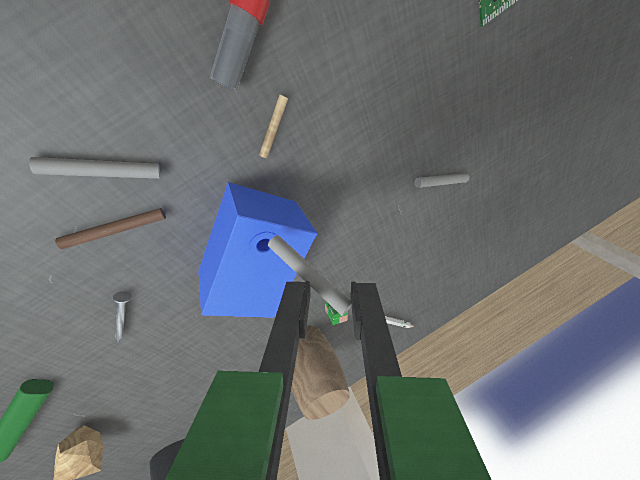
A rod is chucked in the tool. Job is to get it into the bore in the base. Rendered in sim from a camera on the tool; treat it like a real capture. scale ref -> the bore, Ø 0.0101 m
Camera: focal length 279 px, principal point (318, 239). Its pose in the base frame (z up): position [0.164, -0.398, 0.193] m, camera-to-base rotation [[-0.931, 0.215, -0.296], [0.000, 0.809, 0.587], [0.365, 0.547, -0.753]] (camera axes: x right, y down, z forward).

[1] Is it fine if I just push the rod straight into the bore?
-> No. Tilt the rod's rear end 21° left and 23° toward the camera, pivoting on its leading end. Move the rod 6.1 mm left and 7.9 mm away from the camera. Then slide it straight in.

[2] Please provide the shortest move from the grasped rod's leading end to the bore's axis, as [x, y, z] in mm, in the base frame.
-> [4.3, 9.0, 0.0]

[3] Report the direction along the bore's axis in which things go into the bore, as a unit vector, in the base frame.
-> [0.00, 0.00, -1.00]

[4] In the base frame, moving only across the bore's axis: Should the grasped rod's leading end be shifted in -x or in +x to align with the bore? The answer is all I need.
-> +x

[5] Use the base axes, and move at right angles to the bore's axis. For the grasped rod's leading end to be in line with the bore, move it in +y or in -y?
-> +y
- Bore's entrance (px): (265, 245)
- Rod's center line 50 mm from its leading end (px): (336, 298)
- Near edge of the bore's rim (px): (262, 239)
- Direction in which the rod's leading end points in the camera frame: [-0.71, -0.60, 0.36]
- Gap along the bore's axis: 9.6 mm
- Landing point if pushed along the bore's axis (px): (270, 232)
